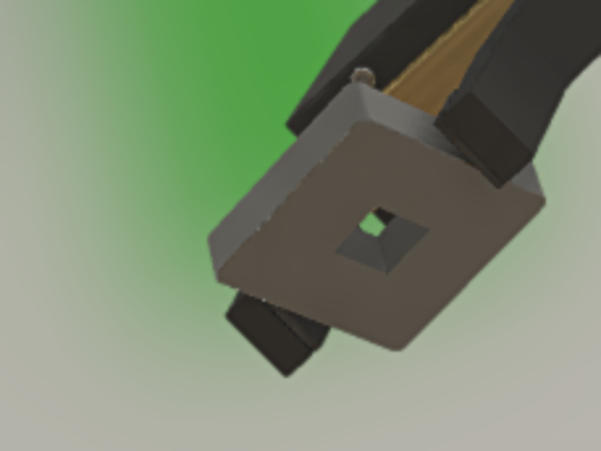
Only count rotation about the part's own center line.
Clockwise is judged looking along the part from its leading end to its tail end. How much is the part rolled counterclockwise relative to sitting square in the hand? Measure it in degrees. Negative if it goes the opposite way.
5
